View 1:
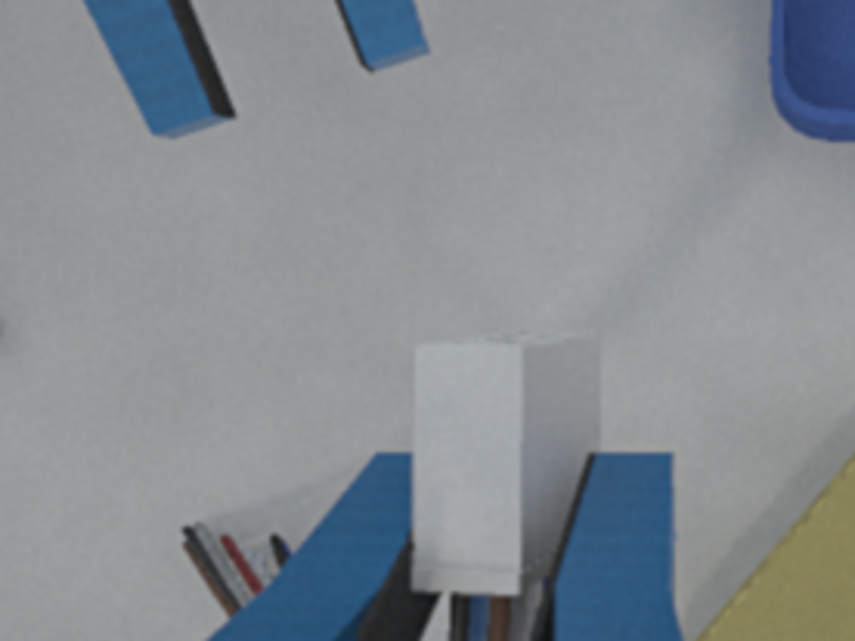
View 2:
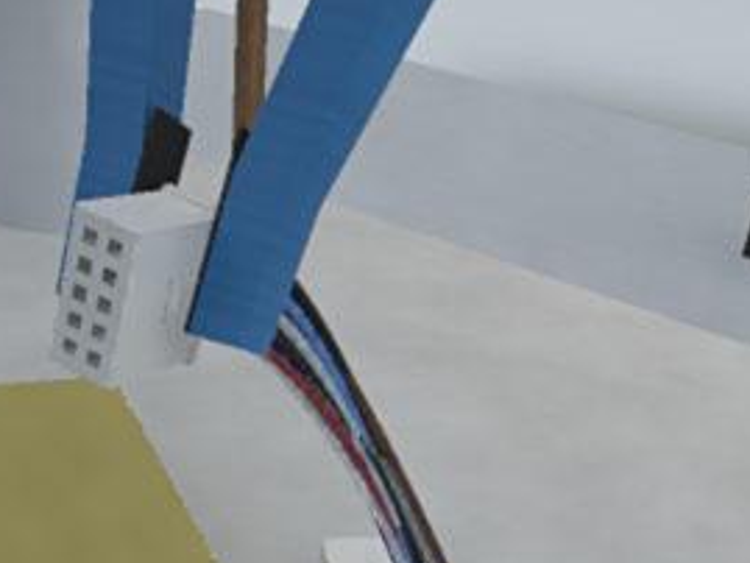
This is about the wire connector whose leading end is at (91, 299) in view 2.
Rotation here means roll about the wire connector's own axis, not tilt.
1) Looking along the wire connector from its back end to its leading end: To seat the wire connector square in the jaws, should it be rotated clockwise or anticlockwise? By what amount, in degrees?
9° clockwise
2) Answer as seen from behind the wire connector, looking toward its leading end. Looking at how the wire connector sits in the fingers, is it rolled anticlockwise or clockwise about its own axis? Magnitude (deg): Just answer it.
9° anticlockwise
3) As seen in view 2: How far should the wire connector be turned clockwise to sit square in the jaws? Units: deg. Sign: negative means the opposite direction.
-9
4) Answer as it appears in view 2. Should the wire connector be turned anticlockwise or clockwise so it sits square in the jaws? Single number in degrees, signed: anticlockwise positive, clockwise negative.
9
